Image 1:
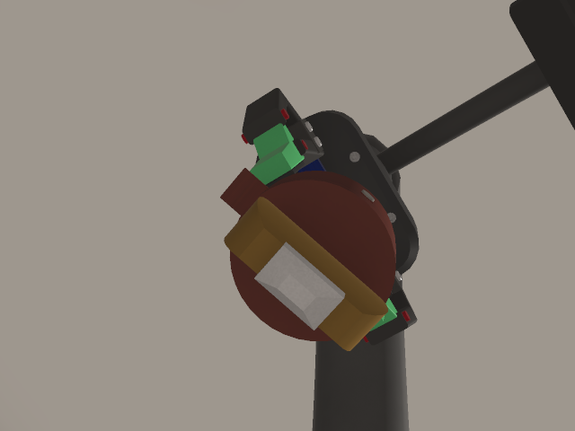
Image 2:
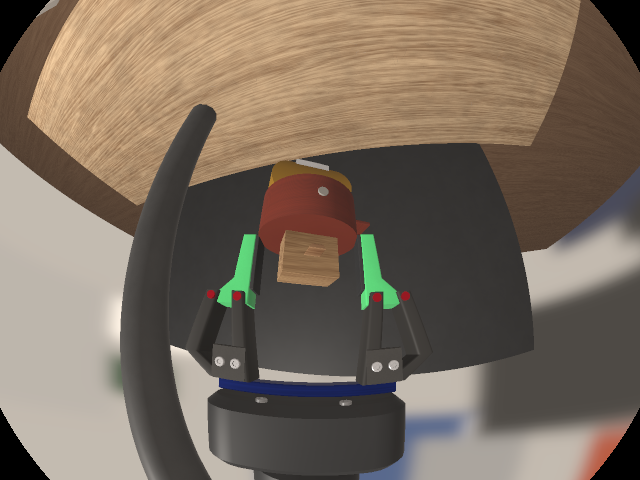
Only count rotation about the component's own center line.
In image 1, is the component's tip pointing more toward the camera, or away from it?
toward

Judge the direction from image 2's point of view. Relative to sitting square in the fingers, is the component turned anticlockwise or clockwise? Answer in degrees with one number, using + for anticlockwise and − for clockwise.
-18
